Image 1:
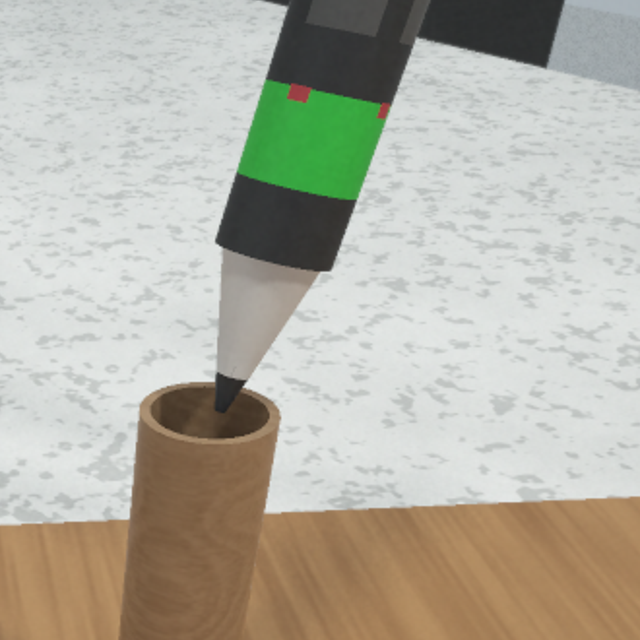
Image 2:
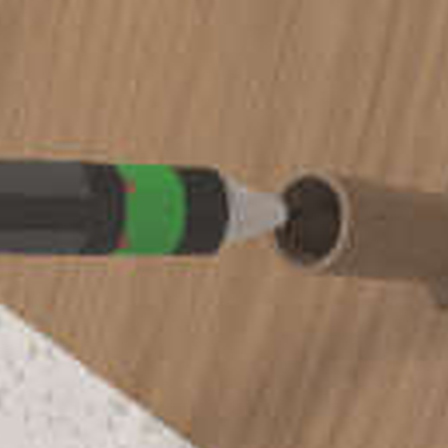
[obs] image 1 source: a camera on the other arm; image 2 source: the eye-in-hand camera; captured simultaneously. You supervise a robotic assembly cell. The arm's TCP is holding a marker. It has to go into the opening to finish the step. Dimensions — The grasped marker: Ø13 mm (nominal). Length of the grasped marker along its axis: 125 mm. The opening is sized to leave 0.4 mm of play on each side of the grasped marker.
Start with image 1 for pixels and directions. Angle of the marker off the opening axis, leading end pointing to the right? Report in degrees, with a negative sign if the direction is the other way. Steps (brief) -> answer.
Leading end at [219, 411]
30 mm back along its center line: [312, 138]
If it were straight, that would be at [256, 142]
The difference has a component of 56.4 px to the right
At about 10.12 px/mm, that's 56.4 / 10.12 = 5.6 mm
Its back end leans asin(5.6 / 30) = 11° that way, so its leading end points to the left
So: -11
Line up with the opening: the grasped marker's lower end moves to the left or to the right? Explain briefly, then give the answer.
Leading end at [219, 411], opening at [209, 411]
Gap along the axis ≈ 0.3 mm
Pushed straight in, it lands at [219, 413]
Its miss has a component of 10.6 px to the right
Scale that way ≈ 8.77 px/mm
Offset = 10.6 / 8.77 = 1.2 mm
So: Left
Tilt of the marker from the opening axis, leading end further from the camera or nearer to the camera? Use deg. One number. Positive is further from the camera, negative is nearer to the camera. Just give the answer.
-12
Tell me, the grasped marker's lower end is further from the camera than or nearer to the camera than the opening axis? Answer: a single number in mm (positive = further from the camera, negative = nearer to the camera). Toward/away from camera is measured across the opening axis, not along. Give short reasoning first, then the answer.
Image 1: leading end at [219, 411], opening at [209, 411]
Image 2: leading end at [302, 214], opening at [307, 220]
Let g be the gap along the axis, d the offset away from image 1's camera, and s the offset to the right in image 1
s ≈ 1.2 mm
In image 1 it looks 0.2 mm out along the axis: 0.9 g + 0.44 d = 0.2
In image 2 it looks -0.8 mm across the axis (down is positive): 0.89 d - 0.46 s = -0.8
Solving: g = 0.4 mm, d = -0.3 mm
So: -0.3
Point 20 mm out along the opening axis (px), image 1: [231, 242]
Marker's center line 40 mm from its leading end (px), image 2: [71, 208]
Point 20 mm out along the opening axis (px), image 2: [223, 208]
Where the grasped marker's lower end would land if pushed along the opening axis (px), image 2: [303, 214]
